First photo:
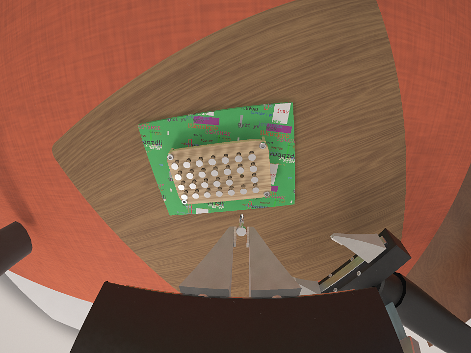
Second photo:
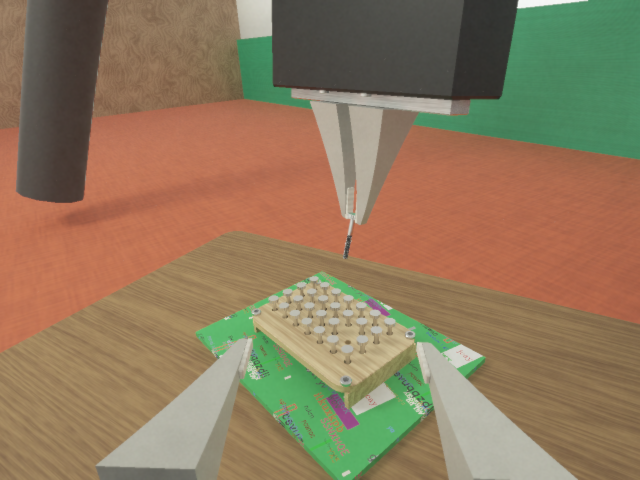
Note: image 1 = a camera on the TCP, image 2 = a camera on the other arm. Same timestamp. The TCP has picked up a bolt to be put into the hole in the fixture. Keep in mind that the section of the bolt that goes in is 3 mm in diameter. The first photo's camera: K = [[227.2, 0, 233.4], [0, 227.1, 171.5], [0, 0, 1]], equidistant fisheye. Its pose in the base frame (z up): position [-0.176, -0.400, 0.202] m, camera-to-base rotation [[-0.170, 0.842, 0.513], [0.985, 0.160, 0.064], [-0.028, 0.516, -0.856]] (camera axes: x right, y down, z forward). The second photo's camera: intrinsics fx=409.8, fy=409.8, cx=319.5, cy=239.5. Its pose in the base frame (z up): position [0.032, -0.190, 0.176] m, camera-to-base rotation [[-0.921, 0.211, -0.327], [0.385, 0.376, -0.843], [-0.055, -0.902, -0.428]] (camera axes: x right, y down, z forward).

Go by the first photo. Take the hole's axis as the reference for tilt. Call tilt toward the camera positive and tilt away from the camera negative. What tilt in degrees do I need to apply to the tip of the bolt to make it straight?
+16°

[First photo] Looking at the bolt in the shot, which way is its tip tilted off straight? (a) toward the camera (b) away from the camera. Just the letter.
b

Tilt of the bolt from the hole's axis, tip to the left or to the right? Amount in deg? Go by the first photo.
0°

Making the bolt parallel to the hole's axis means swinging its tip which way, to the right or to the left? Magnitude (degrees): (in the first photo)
0°

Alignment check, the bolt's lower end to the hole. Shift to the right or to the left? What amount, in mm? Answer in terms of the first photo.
0 mm
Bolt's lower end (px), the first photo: (241, 215)
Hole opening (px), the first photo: (241, 176)
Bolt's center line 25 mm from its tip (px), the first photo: (241, 231)
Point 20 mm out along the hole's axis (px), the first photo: (242, 187)
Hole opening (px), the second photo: (348, 341)
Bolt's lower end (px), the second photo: (345, 258)
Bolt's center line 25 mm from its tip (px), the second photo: (353, 215)
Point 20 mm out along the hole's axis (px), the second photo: (347, 315)
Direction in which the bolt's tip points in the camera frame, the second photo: [-0.17, 0.95, 0.27]
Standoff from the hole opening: 60 mm
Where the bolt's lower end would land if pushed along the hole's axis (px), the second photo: (347, 341)
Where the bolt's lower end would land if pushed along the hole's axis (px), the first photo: (241, 176)
